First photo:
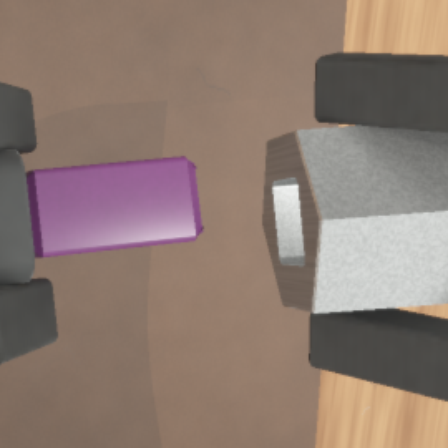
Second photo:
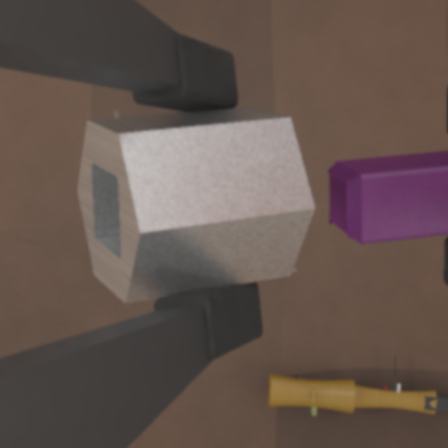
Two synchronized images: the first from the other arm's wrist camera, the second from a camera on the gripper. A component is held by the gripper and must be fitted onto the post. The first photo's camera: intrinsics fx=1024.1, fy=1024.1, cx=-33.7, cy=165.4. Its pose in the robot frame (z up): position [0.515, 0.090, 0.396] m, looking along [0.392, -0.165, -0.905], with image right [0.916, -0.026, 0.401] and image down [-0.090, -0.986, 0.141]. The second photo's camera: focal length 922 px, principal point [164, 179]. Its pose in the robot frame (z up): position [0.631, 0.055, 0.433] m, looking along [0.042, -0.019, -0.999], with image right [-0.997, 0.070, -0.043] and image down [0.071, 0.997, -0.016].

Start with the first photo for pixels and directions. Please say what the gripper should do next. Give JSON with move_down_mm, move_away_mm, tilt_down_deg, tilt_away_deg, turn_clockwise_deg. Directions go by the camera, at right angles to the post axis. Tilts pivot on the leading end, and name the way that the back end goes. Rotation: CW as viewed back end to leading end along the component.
{"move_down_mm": -5.0, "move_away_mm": 4.5, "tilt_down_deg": -2, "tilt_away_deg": 12, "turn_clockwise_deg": 0}
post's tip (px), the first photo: [187, 199]
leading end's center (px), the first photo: [288, 222]
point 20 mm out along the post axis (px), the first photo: [305, 187]
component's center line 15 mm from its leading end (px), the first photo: [387, 214]
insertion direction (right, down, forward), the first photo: [-0.98, 0.09, -0.20]
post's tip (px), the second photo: [337, 202]
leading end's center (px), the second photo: [269, 188]
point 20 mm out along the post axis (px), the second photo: [229, 213]
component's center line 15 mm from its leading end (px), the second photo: [188, 198]
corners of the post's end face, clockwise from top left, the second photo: [327, 168], [348, 180], [348, 238], [327, 223]
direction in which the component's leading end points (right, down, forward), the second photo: [0.92, -0.11, 0.37]
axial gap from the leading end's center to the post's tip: 14 mm
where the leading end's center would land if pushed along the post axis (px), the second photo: [346, 180]
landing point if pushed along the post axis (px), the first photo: [203, 231]
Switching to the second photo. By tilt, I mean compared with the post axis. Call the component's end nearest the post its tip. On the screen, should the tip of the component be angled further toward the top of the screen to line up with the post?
No
